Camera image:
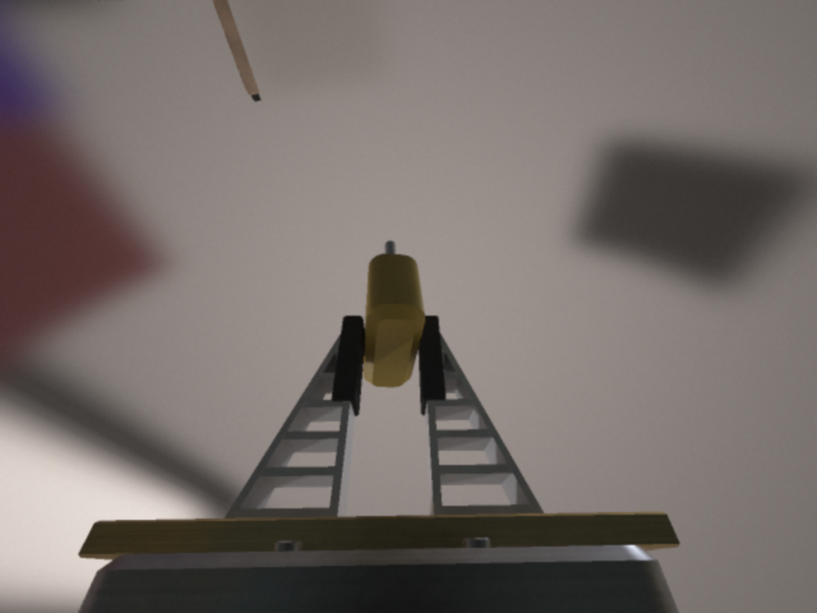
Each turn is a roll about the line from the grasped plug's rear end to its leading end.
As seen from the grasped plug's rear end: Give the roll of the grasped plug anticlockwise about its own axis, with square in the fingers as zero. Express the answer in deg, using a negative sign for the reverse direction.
-7
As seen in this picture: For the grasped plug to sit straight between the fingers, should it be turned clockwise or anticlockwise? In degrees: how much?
anticlockwise, 7°
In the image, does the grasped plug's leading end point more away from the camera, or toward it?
away
